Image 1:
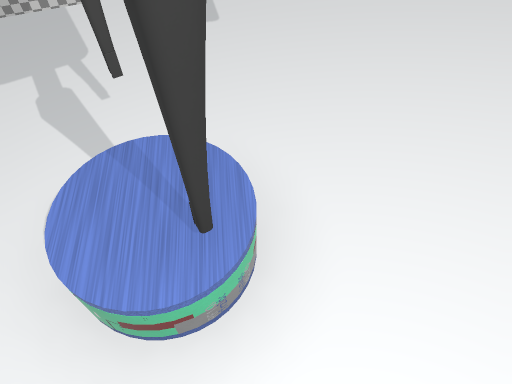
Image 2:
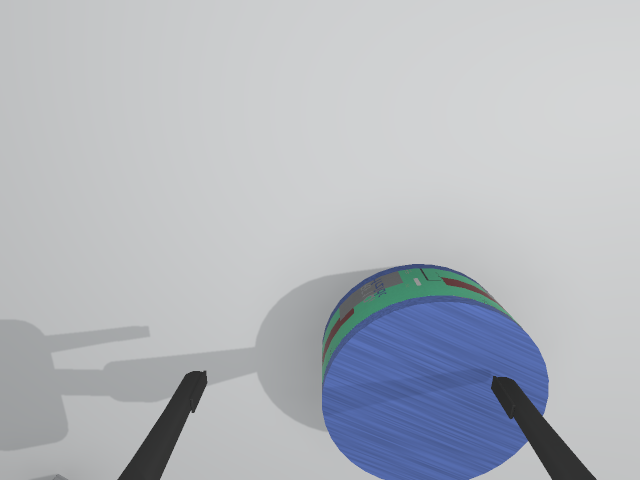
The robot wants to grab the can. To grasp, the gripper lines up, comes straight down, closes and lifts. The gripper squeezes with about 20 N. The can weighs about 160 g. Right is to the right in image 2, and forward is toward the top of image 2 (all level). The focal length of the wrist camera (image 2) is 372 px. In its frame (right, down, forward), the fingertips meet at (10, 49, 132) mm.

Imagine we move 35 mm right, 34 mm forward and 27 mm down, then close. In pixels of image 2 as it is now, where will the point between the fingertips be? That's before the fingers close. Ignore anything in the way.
(434, 260)

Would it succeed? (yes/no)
no
